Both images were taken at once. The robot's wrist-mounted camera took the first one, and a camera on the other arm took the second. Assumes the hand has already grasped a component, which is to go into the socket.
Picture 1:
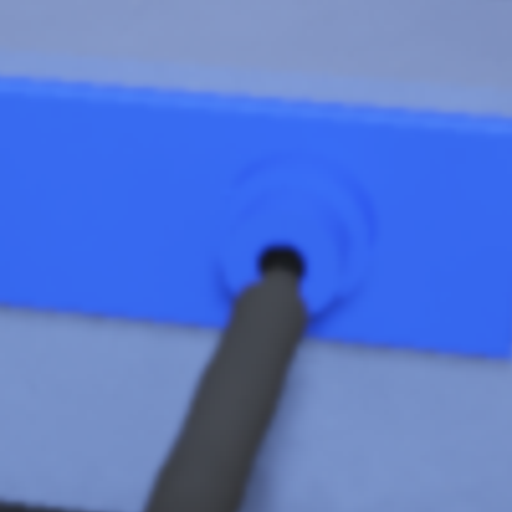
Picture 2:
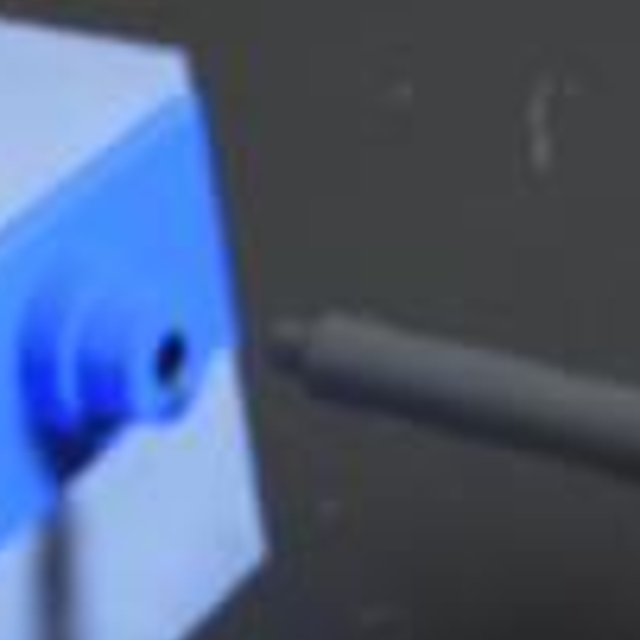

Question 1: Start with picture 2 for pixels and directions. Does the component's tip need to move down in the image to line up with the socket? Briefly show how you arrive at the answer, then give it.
Tip at [279, 344], socket at [170, 360]
Gap along the axis ≈ 10.5 mm
Pushed straight in, it lands at [176, 321]
Its miss has a component of 38.8 px up in the image
Scale that way ≈ 11.66 px/mm
Offset = 38.8 / 11.66 = 3.3 mm
So: Yes
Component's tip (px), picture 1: [280, 288]
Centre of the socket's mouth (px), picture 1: [281, 266]
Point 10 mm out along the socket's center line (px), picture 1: [263, 312]
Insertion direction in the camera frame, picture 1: [0.26, -0.51, 0.82]
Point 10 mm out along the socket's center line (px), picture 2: [268, 382]
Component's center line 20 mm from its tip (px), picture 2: [484, 396]
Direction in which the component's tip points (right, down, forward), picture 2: [-0.88, -0.21, 0.42]
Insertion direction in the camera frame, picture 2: [-0.89, -0.18, 0.42]
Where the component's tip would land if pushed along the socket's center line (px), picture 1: [299, 241]
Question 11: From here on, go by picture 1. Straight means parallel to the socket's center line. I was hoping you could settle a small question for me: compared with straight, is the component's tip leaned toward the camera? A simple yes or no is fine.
Yes
